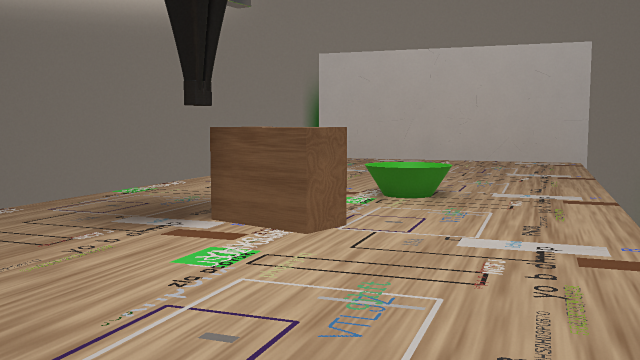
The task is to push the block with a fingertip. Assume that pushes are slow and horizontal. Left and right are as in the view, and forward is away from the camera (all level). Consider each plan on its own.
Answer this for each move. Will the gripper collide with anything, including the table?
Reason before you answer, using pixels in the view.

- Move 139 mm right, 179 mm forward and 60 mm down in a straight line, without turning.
Path of the gripper's tip: (198, 105) to (359, 165)
Height above the table: 96 mm to 36 mm
After 67 mm, a finger hits the block at (262, 126).
Answer: Yes

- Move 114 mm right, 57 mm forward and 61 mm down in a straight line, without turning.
Path of the gripper's tip: (198, 105) to (341, 176)
Height above the table: 96 mm to 35 mm
After 40 mm, a finger hits the block at (249, 127).
Answer: Yes

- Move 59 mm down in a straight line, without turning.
Path of the gripper's tip: (198, 105) to (199, 179)
Height above the table: 96 mm to 38 mm
Nothing is in the way.
Answer: No

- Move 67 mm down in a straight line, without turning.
Path of the gripper's tip: (198, 105) to (199, 190)
Height above the table: 96 mm to 29 mm
Nothing is in the way.
Answer: No

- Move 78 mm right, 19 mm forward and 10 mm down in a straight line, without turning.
Path of the gripper's tip: (198, 105) to (299, 118)
Height above the table: 96 mm to 86 mm
Nothing is in the way.
Answer: No
